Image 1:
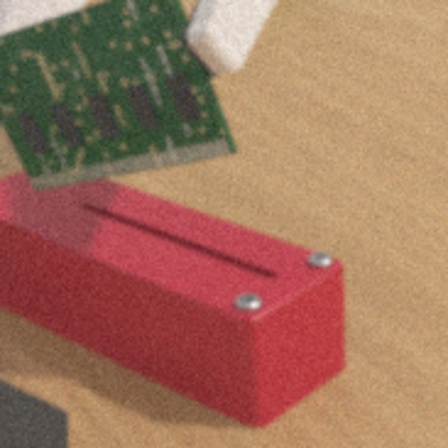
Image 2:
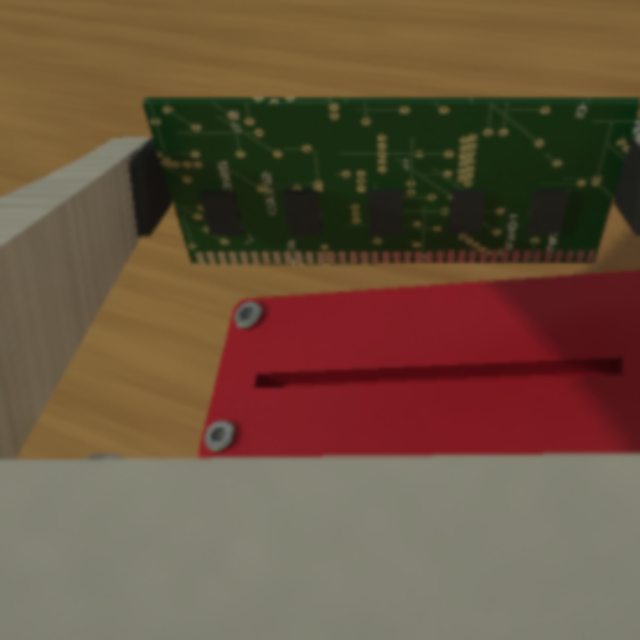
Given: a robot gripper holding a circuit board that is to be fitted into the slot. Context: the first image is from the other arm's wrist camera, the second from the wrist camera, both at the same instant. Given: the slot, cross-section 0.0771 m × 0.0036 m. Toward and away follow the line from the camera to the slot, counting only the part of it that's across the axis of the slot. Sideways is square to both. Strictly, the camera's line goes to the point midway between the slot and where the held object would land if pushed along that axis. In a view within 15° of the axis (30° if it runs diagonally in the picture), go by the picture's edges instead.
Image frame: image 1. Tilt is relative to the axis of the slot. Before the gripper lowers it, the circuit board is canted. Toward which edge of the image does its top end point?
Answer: Left
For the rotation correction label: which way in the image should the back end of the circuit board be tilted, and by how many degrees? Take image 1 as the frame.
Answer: Right, 16°
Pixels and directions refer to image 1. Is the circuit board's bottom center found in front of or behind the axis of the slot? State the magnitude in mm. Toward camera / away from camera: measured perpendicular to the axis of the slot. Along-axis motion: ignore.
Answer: 8 mm in front
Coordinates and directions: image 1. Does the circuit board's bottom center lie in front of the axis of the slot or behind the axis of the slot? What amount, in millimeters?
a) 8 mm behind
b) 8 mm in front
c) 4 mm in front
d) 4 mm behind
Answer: b
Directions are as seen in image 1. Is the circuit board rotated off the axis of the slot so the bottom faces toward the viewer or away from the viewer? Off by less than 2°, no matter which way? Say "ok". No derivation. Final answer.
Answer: toward
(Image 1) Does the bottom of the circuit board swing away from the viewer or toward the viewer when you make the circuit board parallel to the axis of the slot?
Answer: away
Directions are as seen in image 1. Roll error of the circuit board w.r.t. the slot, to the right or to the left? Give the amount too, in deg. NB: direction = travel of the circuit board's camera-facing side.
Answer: 8° right
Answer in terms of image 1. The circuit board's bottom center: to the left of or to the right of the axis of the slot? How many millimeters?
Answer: 9 mm left
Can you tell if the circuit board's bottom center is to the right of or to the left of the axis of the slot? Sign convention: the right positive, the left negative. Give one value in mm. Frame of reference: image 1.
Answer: -9
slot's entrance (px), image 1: (172, 238)
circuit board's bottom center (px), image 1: (128, 173)
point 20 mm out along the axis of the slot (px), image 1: (163, 170)
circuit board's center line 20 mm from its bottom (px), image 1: (95, 98)
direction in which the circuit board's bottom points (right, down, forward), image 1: [0.31, 0.83, 0.46]
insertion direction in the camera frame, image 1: [0.00, 0.81, 0.58]
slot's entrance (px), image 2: (426, 373)
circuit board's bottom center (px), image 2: (394, 261)
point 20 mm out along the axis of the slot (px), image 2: (394, 327)
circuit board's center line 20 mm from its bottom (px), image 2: (394, 189)
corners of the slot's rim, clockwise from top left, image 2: (256, 373), (622, 357), (623, 374), (253, 388)
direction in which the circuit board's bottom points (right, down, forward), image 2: [-0.02, 0.61, 0.79]
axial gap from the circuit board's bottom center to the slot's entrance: 23 mm
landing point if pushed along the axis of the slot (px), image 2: (430, 320)
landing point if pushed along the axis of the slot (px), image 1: (140, 254)
